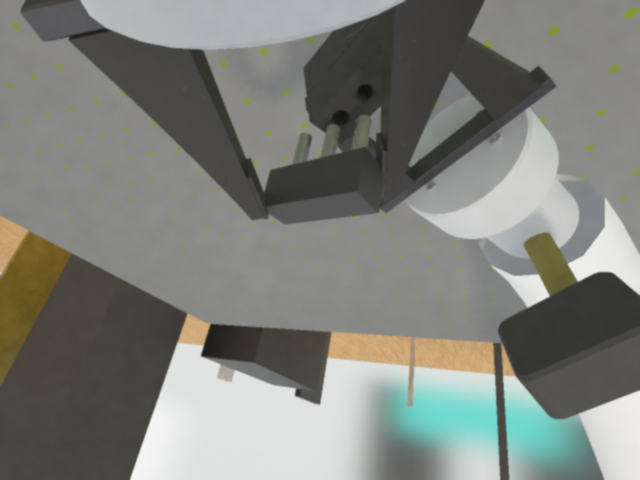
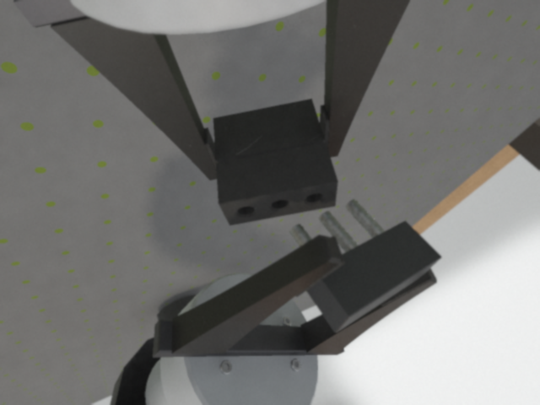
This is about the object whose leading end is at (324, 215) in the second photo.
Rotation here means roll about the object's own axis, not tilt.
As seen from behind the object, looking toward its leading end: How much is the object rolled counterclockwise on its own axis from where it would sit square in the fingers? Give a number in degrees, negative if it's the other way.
29
